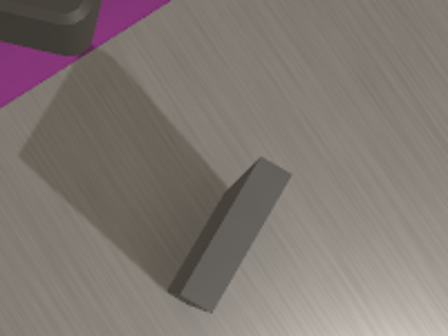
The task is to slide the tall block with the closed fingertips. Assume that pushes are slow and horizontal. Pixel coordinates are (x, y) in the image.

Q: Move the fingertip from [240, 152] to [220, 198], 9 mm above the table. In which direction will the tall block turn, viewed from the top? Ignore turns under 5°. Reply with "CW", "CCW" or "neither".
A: neither
